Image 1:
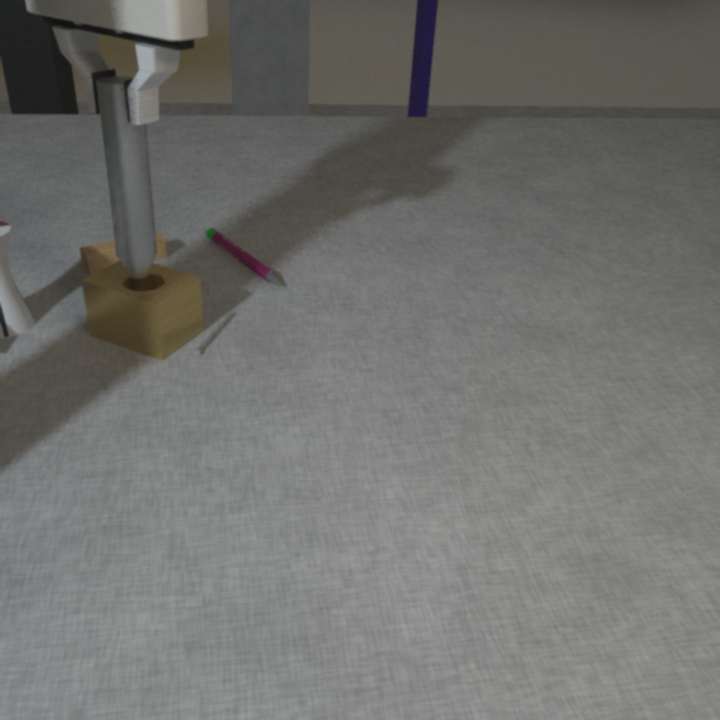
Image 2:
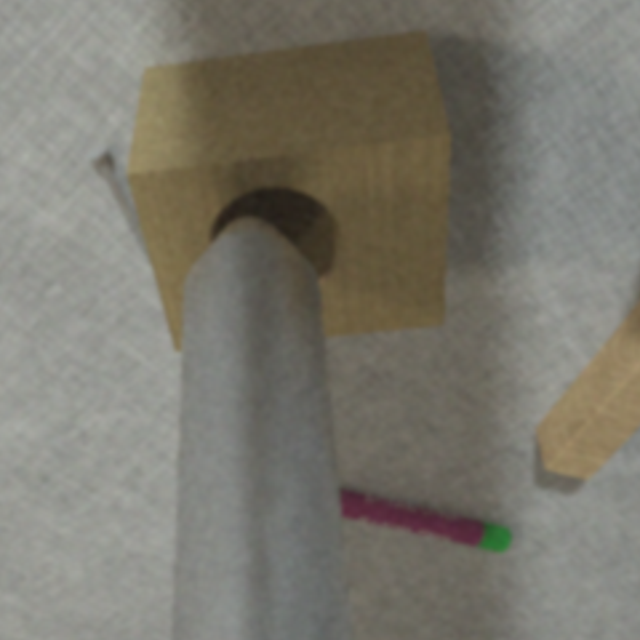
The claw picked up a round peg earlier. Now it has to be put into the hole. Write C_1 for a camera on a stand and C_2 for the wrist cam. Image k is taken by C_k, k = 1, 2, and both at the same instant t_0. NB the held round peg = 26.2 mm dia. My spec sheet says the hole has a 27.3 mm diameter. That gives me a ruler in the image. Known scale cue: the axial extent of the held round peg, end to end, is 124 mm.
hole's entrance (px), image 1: [144, 281]
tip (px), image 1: [139, 274]
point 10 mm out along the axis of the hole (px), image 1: [142, 268]
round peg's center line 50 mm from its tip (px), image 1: [131, 202]
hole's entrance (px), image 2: [274, 246]
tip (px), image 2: [250, 243]
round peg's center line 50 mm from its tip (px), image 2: [256, 429]
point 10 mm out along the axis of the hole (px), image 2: [275, 275]
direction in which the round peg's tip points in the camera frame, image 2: [-0.03, -0.82, 0.57]
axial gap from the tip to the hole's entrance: 9.8 mm
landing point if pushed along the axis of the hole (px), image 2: [251, 215]
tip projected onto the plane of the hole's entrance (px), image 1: [140, 287]
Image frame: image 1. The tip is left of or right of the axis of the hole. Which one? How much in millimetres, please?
left, 2.7 mm
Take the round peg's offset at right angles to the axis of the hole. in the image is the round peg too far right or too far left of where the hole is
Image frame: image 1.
too far left
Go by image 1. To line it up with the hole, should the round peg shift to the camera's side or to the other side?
the other side
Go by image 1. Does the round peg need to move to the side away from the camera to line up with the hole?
Yes
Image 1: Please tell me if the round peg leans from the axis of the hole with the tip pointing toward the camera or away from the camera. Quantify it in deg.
toward, 3 degrees
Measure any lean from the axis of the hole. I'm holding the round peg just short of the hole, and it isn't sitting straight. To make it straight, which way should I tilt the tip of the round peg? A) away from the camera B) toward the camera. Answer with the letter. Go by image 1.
A
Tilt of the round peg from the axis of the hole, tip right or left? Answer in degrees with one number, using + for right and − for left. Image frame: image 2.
-2
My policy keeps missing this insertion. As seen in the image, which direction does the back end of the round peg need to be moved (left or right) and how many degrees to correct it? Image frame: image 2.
Left, 2 degrees
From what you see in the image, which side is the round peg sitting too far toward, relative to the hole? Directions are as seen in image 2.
The left
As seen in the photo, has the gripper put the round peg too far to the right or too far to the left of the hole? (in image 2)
It has put it too far to the left.
